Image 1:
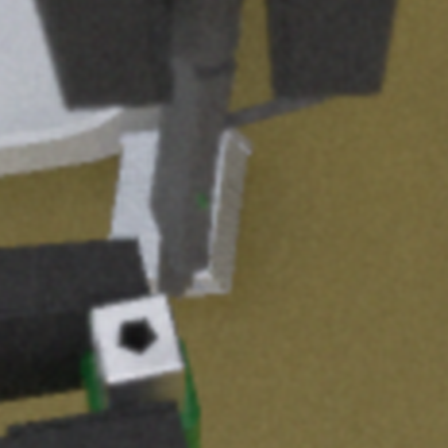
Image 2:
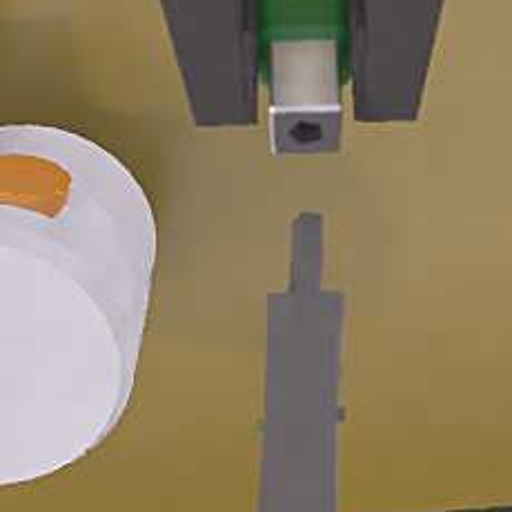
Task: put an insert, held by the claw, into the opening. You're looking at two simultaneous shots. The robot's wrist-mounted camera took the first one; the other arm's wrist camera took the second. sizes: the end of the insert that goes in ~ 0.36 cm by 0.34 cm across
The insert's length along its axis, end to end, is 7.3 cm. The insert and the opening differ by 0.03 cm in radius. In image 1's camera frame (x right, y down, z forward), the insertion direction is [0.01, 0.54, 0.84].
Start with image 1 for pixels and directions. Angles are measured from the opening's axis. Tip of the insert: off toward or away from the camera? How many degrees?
Away, 3°
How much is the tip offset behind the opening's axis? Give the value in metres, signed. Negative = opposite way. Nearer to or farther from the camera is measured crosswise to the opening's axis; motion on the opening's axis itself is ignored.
+0.0007
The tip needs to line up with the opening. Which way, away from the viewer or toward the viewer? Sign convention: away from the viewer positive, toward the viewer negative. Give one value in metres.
-0.0007
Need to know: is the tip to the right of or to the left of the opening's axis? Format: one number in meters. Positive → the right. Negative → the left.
+0.0038
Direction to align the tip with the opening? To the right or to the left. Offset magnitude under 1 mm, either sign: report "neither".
Left
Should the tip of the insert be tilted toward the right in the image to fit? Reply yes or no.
yes
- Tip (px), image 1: (173, 282)
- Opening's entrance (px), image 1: (136, 335)
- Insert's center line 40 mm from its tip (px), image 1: (197, 52)
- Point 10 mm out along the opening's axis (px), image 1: (133, 287)
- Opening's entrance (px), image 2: (306, 132)
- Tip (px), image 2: (309, 219)
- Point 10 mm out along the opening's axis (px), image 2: (308, 203)
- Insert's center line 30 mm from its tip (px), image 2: (298, 493)
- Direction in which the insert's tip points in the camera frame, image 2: [0.05, -0.76, 0.65]
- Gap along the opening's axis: 0.0093 m
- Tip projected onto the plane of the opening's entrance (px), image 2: (307, 154)
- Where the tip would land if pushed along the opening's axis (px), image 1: (175, 327)
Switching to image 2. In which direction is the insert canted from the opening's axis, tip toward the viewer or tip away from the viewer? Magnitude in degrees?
Toward, 3 deg
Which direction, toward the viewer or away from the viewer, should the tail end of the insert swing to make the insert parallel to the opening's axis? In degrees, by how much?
Toward, 3 deg
